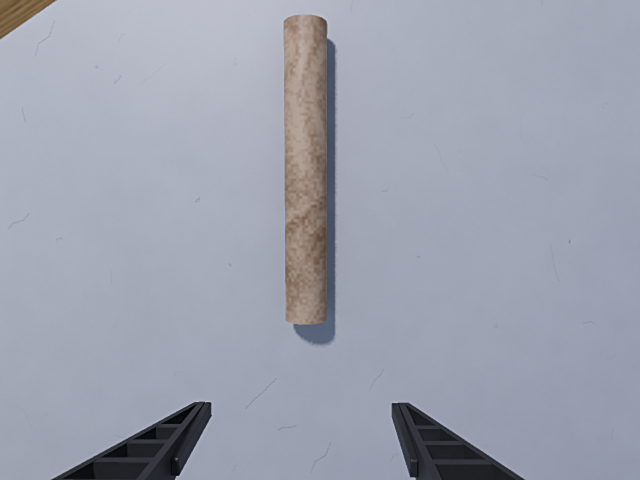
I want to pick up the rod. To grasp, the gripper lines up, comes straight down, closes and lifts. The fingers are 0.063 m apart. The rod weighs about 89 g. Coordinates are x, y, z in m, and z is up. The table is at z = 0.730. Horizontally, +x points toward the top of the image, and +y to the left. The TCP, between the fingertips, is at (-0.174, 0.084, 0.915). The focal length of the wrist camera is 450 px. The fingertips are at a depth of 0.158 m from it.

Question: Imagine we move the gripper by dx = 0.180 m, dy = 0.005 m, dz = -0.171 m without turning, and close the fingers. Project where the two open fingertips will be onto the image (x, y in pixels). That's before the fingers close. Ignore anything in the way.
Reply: (261, 48) and (351, 48)

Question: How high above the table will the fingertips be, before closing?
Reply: 0.014 m

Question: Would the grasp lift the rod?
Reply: Yes.

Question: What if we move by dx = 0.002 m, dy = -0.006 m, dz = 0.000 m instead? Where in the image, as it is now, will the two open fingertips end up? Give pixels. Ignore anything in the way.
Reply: (228, 404) and (408, 405)

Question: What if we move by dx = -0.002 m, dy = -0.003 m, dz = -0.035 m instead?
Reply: (239, 376) and (386, 377)

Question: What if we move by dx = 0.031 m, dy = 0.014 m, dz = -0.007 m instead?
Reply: (176, 317) and (349, 317)

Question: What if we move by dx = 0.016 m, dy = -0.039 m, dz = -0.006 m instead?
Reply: (323, 359) and (498, 360)

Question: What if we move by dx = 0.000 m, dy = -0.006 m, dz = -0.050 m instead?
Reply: (251, 360) and (388, 360)

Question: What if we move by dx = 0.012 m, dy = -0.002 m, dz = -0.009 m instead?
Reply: (222, 366) and (392, 366)

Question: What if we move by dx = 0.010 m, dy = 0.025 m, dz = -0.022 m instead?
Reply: (163, 359) and (320, 359)
